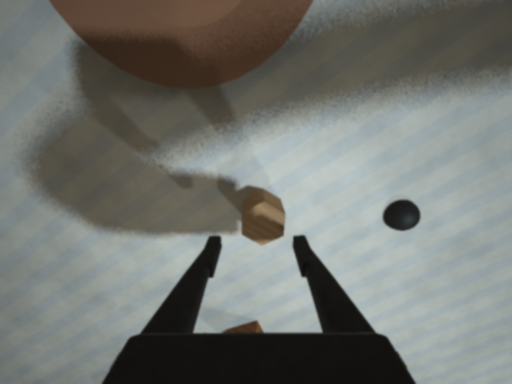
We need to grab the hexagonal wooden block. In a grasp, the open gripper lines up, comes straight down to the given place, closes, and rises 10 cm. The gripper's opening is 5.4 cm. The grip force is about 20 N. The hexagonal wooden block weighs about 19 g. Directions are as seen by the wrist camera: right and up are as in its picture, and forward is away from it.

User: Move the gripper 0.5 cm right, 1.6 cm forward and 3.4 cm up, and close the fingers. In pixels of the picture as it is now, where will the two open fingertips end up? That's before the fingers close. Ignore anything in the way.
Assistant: (231, 196) and (295, 195)

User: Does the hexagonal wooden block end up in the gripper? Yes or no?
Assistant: No
